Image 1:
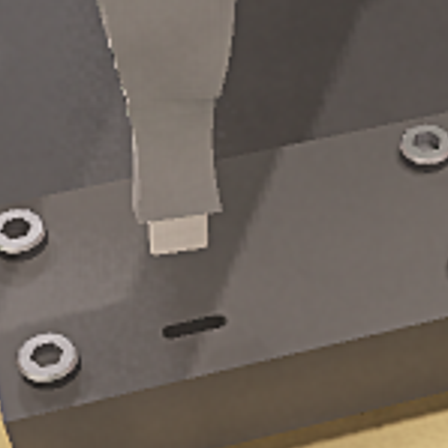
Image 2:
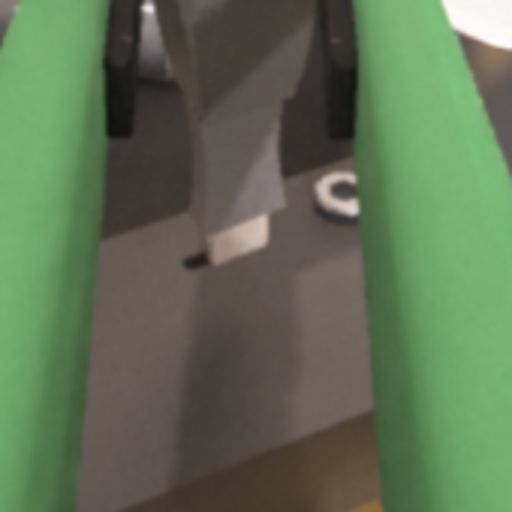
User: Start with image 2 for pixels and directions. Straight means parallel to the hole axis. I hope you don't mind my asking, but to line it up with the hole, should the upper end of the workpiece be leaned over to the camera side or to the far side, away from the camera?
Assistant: Far side
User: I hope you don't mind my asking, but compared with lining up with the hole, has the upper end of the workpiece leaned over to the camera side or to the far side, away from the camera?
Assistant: Camera side
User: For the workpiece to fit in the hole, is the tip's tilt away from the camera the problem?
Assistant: Yes
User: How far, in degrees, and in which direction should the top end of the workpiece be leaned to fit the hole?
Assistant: 3° to the right
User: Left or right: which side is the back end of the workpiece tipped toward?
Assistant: Left
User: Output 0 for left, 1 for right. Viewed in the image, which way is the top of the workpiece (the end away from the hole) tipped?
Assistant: 0
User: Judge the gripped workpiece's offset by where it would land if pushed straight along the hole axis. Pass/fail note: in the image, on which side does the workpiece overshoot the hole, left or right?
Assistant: Right
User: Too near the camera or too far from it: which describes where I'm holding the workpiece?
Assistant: Too near the camera.
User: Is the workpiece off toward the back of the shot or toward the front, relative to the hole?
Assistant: Toward the front
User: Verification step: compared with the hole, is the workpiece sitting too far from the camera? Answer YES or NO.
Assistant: NO
